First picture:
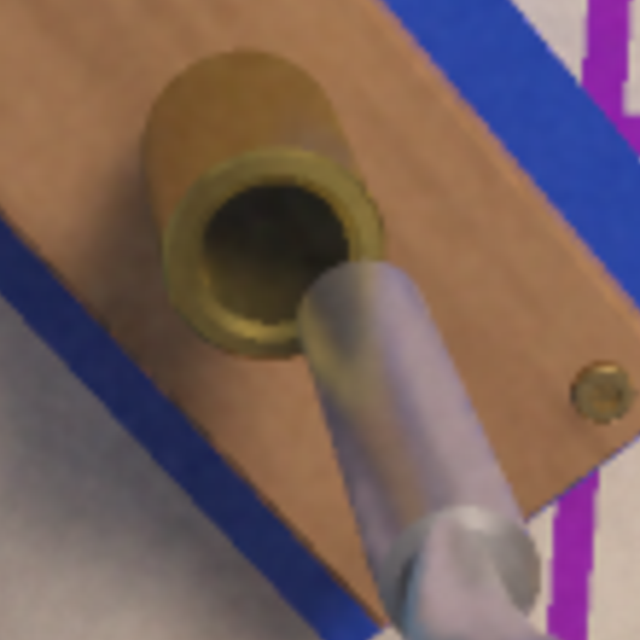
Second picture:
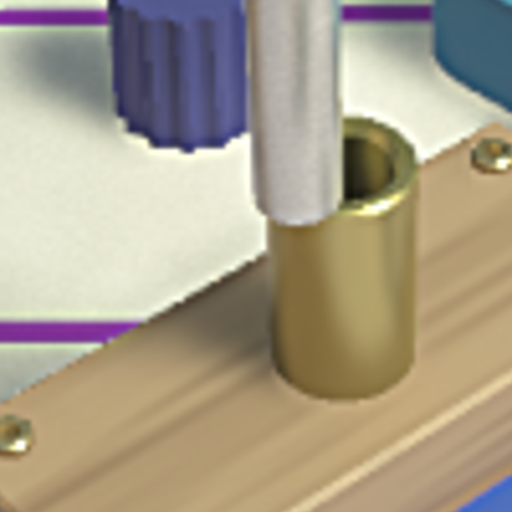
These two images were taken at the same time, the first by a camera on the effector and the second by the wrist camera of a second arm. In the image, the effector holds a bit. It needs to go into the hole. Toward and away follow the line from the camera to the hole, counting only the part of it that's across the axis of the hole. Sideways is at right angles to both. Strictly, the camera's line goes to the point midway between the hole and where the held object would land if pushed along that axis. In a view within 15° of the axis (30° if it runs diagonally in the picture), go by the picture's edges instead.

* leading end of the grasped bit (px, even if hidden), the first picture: (360, 317)
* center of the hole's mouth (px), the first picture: (275, 258)
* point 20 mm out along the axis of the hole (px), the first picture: (309, 368)
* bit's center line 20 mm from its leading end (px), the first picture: (405, 435)
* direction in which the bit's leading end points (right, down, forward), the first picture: [0.00, -0.40, 0.92]
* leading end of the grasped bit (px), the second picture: (297, 200)
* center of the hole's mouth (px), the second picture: (341, 161)
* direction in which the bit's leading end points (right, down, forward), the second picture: [-0.01, 0.71, 0.70]
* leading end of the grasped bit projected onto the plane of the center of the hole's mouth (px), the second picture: (297, 201)
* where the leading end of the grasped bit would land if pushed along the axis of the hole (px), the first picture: (360, 316)
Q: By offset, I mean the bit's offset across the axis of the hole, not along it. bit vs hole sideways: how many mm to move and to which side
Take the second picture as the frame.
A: 4.3 mm, right
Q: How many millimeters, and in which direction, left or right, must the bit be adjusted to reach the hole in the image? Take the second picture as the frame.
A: 4.3 mm, right
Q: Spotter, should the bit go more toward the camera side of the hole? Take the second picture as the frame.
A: No
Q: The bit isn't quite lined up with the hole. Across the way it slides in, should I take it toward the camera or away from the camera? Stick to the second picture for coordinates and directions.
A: away
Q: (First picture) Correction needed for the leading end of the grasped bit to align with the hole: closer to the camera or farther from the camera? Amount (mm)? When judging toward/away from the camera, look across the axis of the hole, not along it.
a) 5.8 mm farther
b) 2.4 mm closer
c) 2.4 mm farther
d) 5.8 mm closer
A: d
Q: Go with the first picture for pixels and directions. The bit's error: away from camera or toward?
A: Away from the camera.
